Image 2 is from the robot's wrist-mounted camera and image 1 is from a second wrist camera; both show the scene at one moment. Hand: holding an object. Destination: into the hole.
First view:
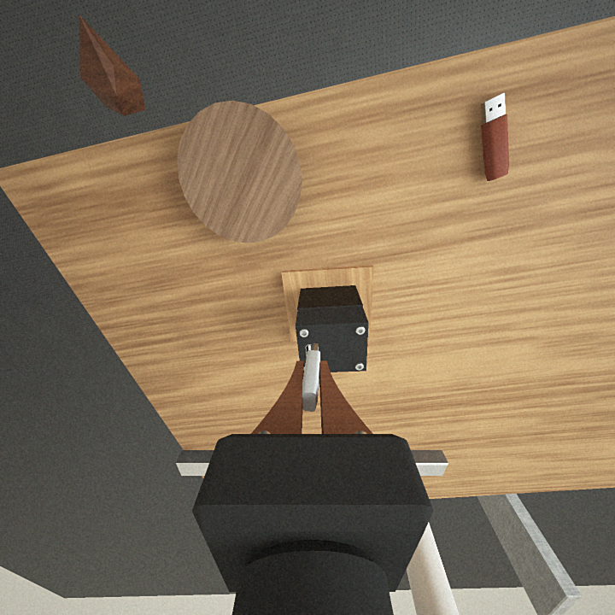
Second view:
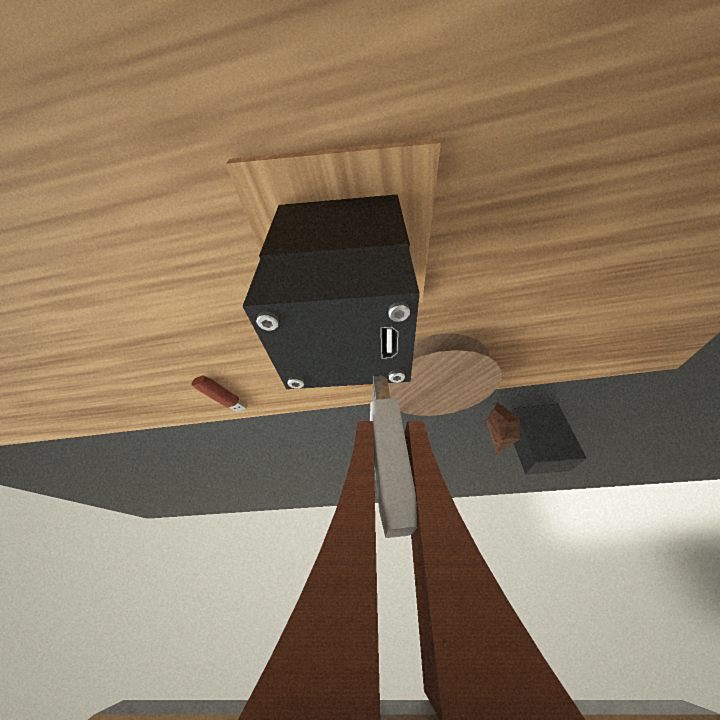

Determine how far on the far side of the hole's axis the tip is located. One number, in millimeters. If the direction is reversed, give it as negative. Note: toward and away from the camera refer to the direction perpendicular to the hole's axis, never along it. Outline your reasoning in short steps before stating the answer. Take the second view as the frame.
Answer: The second view: tip at [379, 387], hole at [389, 343]
The first view: tip at [314, 351], hole at [309, 352]
Let g be the gap along the axis, d the offset away from the second view's camera, and s the offset to the right in the second view
s ≈ -4.6 mm
In the second view it looks 14.0 mm out along the axis: 0.74 g + 0.67 d + 0.02 s = 14.0
In the first view it looks -0.9 mm out along the axis: 0.62 g - 0.78 d + 0.12 s = -0.9
Solving: g = 10.8 mm, d = 9.1 mm
Answer: 9.1
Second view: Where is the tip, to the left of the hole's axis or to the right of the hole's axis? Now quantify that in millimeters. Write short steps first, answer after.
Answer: Tip at [379, 387], hole at [389, 343]
Gap along the axis ≈ 10.9 mm
Pushed straight in, it lands at [377, 361]
Its miss has a component of 13.5 px left
Scale that way ≈ 2.96 px/mm
Offset = 13.5 / 2.96 = 4.6 mm
Answer: 4.6 mm left
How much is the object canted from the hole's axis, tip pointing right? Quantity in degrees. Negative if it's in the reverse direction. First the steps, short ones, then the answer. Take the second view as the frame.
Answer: Tip at [379, 387]
30 mm back along its center line: [393, 483]
If it were straight, that would be at [386, 484]
The difference has a component of 7.0 px right
At about 3.84 px/mm, that's 7.0 / 3.84 = 1.8 mm
Its tail end leans asin(1.8 / 30) = 3° that way, so its tip points left
Answer: -3
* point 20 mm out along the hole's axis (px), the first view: [309, 372]
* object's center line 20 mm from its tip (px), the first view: [312, 372]
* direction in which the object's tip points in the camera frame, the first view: [0.08, -0.47, 0.88]
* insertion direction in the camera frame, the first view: [0.02, -0.46, 0.89]
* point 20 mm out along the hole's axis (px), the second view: [395, 395]
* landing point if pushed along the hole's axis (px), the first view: [314, 341]
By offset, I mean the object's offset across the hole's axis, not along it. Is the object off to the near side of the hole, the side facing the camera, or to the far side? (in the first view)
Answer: near
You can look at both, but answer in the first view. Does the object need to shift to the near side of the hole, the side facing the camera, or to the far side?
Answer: far
